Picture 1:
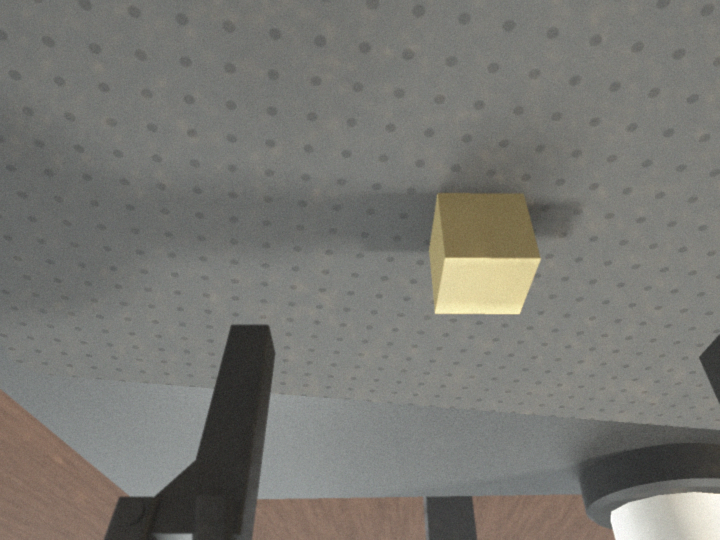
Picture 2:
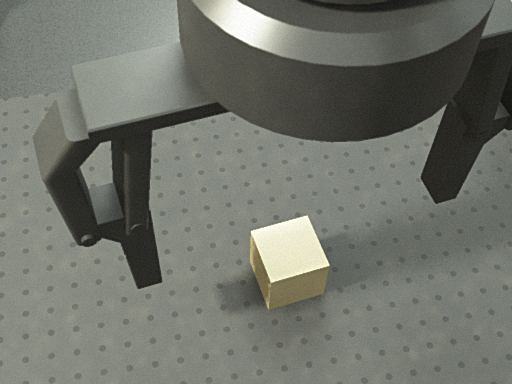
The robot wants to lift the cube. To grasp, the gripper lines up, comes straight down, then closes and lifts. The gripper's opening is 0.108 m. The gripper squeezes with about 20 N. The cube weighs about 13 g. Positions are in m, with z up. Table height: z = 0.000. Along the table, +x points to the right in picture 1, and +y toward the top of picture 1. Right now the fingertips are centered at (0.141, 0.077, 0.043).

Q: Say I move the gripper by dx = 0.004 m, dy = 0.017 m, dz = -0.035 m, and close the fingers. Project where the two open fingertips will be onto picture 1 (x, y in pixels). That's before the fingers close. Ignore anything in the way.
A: (292, 191) and (703, 194)

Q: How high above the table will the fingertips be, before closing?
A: 0.008 m

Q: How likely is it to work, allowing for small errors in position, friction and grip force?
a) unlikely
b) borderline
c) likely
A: b

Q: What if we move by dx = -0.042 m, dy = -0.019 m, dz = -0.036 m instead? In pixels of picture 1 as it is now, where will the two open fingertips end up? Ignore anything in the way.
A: (158, 275) and (501, 277)

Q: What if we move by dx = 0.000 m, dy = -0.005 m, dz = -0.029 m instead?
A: (286, 263) and (661, 265)

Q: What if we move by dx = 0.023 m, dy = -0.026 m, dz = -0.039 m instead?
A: (365, 282) and (696, 285)
